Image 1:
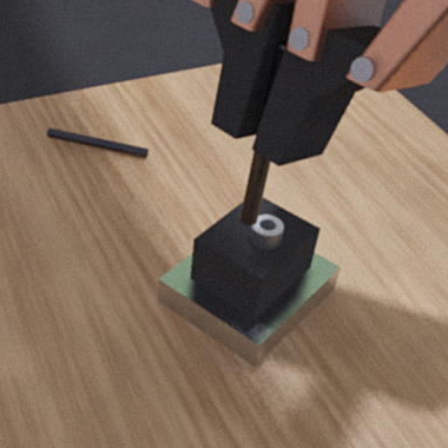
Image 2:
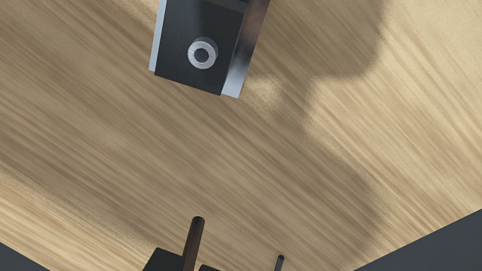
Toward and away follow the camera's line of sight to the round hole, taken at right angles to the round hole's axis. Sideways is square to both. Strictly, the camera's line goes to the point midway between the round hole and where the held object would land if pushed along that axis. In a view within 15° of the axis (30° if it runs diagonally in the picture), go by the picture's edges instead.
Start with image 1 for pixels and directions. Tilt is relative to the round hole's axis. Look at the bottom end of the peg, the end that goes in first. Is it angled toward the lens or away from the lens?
toward
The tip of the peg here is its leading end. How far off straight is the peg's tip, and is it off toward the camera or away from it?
2°, toward the camera
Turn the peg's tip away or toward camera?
away
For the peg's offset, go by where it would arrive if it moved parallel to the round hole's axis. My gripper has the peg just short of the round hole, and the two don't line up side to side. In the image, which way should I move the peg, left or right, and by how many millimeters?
Right, 6 mm
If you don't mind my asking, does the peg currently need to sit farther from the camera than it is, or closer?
farther
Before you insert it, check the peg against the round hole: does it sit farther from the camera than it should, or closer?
Closer
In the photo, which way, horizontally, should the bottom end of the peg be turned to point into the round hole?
Right
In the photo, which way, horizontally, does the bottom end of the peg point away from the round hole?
Left
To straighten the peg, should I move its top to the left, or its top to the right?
Top to the left
